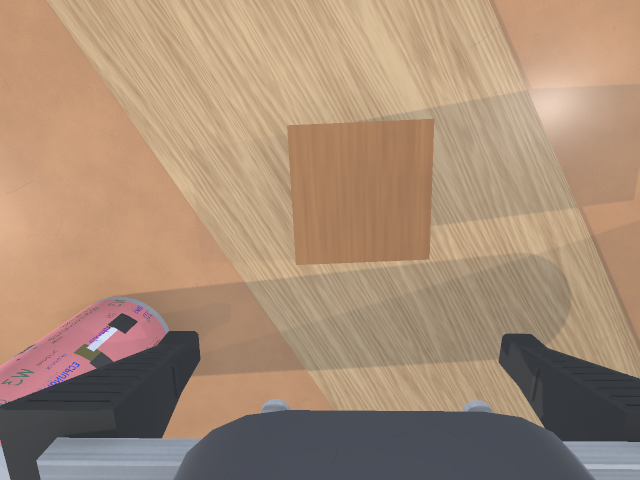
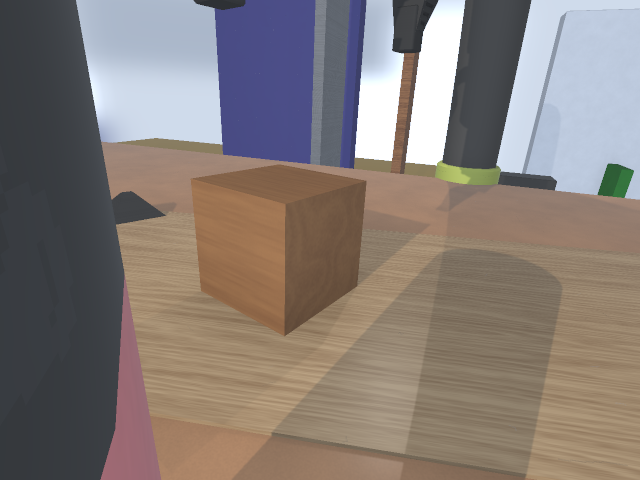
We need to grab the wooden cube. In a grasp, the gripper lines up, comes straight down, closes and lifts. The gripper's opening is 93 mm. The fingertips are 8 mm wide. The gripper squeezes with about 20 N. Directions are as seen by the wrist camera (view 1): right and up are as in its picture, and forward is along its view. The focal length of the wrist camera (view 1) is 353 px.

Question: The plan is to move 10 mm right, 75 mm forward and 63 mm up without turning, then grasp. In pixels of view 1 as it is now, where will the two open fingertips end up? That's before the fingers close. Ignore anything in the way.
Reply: (267, 182) and (445, 183)

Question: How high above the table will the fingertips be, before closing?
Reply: 36 mm

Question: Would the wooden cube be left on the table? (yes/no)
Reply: no

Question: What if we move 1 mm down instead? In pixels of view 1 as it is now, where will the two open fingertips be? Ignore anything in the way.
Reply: (200, 349) and (499, 351)

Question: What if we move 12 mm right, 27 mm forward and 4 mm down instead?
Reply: (256, 335) and (496, 337)

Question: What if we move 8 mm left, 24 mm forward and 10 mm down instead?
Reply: (199, 353) and (445, 355)

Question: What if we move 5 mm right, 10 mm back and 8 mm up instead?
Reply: (205, 328) and (535, 331)
